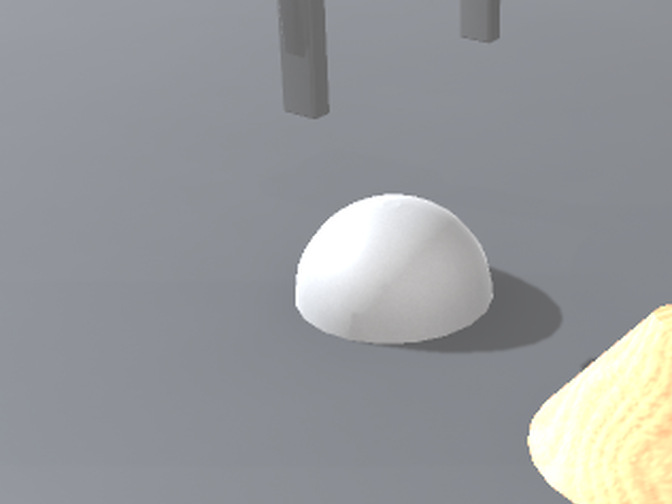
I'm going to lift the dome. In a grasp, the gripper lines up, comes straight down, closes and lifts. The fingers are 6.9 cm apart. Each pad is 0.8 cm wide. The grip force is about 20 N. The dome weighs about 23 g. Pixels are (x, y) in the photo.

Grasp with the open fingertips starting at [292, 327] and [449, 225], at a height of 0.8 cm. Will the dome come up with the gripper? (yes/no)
yes
